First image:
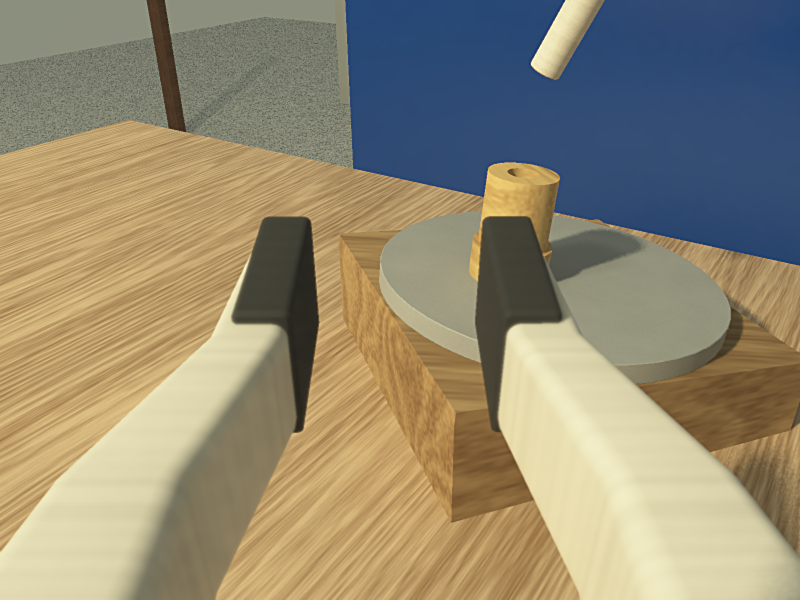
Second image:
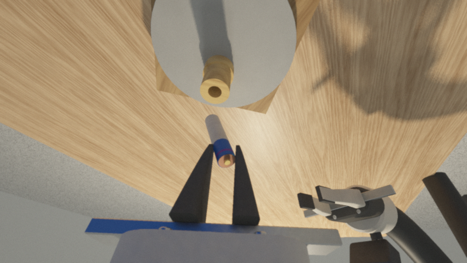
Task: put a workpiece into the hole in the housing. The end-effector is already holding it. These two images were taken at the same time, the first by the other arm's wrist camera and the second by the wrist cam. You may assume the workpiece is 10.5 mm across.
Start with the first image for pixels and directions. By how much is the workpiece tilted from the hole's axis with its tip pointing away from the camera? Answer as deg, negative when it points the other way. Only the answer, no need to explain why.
6.1
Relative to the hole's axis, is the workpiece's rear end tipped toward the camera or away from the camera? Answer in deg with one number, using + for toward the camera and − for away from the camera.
6.1
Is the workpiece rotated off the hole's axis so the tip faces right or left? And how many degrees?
left, 20.8°
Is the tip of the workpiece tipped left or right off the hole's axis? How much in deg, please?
left, 20.8°
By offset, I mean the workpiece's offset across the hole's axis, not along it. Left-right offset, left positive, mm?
-1.2 mm
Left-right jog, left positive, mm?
1.2 mm
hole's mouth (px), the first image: (523, 173)
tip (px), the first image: (544, 71)
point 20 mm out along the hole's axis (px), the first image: (533, 116)
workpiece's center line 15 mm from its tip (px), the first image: (568, 28)
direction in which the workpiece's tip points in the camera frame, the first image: [-0.40, 0.72, 0.56]
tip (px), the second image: (212, 120)
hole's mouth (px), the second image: (214, 92)
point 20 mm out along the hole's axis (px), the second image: (211, 106)
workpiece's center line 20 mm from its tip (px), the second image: (217, 136)
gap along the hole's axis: 35.3 mm
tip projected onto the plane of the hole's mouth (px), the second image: (217, 92)
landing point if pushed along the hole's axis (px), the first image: (527, 175)
